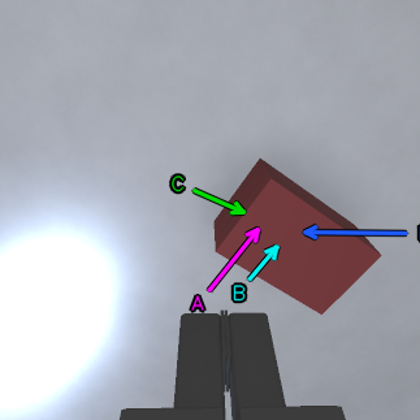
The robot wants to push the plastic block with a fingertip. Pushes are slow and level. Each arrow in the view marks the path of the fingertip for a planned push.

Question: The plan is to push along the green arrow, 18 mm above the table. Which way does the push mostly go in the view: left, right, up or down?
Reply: right

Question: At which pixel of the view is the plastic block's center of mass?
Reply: (291, 237)

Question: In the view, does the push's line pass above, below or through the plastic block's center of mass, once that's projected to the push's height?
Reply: Through it

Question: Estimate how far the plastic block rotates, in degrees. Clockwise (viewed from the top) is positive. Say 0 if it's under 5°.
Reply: 0
